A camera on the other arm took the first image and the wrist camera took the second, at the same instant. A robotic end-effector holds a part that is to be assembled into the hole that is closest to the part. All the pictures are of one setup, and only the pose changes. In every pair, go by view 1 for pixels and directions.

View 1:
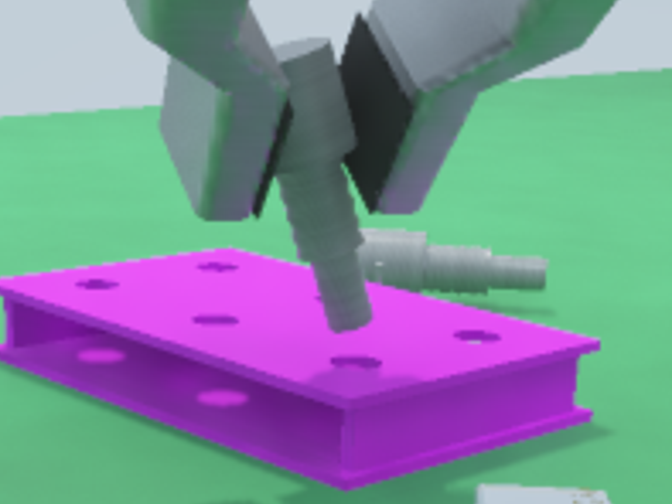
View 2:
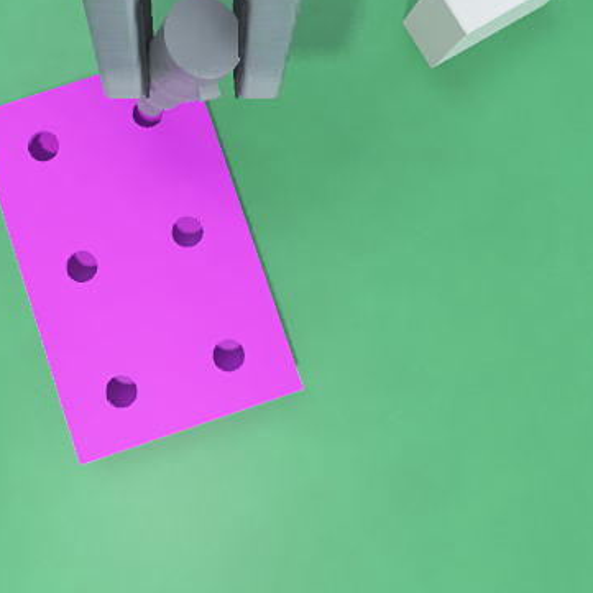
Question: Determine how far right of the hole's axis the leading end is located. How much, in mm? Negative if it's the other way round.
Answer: -1

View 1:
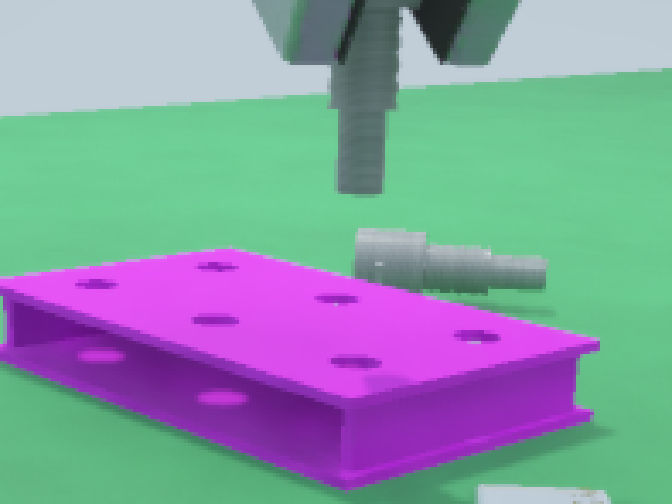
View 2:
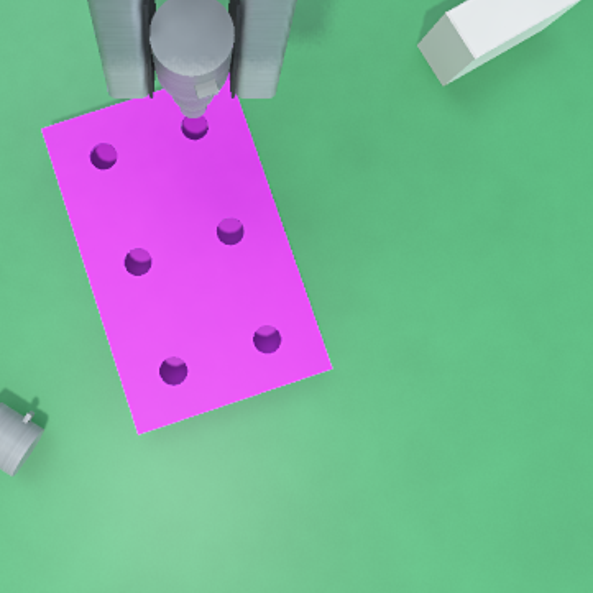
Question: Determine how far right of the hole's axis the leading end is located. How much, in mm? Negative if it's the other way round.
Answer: -1

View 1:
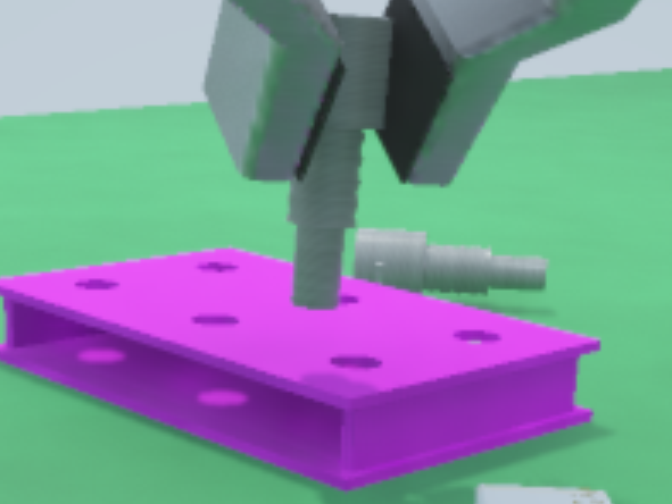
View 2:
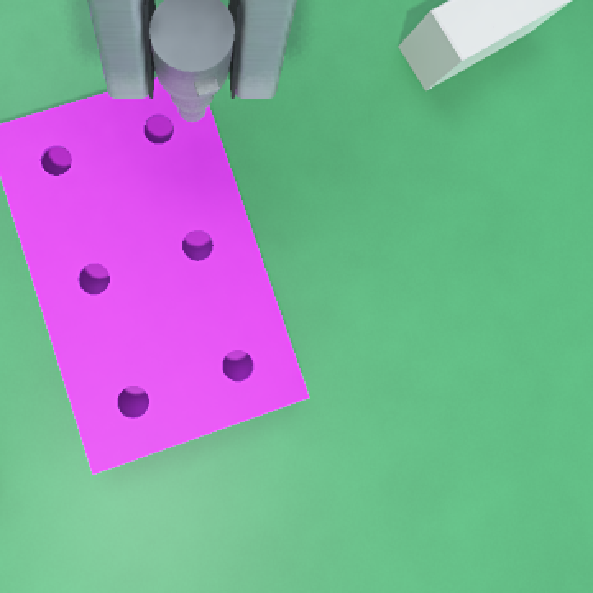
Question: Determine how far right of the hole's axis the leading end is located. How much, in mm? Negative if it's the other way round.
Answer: -8
